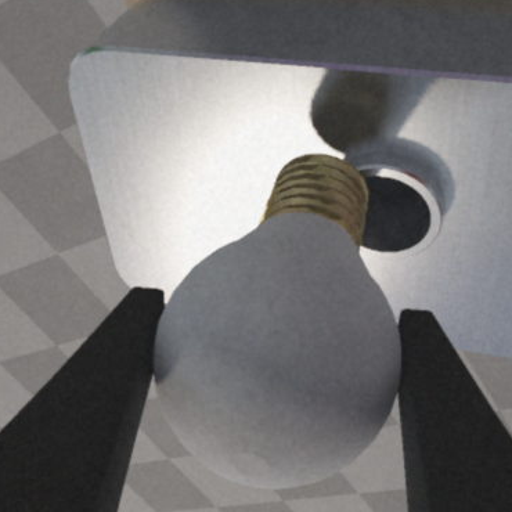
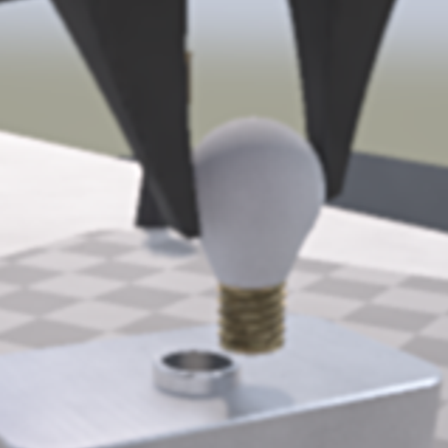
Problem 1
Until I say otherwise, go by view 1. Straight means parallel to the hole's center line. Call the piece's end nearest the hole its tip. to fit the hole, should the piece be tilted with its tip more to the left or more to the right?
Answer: right
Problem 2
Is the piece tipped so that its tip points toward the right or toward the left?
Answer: Its tip points toward the left.
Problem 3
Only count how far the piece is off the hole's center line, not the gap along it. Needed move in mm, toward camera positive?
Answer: -5 mm
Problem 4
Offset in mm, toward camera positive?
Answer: 5 mm
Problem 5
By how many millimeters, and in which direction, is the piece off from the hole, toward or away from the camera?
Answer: 5 mm toward the camera
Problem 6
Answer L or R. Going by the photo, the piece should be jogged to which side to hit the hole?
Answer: R
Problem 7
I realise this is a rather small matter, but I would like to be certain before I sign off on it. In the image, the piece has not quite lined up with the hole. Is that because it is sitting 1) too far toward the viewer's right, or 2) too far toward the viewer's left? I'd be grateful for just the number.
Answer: 2
